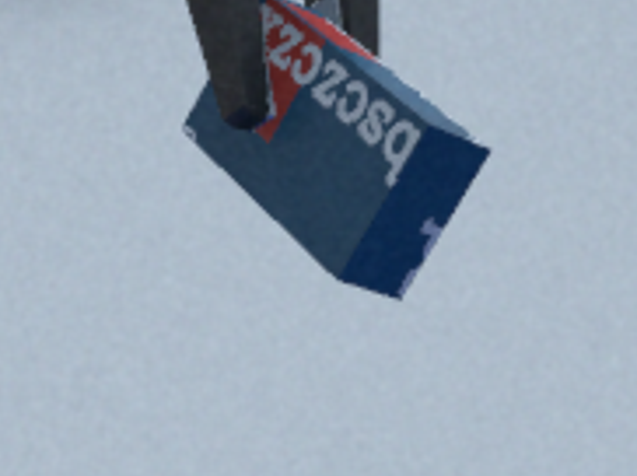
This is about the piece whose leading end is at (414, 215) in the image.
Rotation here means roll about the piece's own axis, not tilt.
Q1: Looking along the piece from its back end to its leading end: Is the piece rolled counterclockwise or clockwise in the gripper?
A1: counterclockwise
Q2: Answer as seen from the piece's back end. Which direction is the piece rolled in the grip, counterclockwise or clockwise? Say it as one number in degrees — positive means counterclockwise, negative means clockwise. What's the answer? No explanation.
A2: 9
